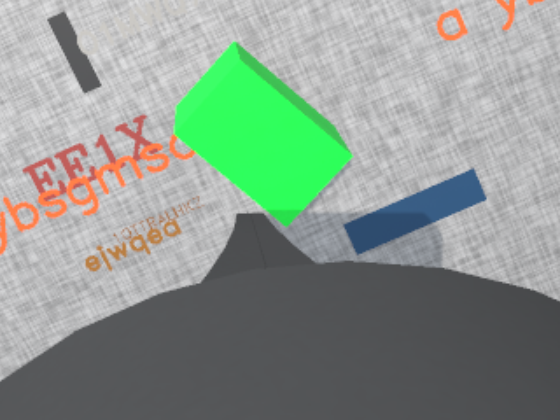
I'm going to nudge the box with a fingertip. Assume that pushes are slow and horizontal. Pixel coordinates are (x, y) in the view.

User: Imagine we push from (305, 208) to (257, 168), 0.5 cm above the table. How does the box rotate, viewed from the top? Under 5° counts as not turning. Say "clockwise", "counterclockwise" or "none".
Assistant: clockwise
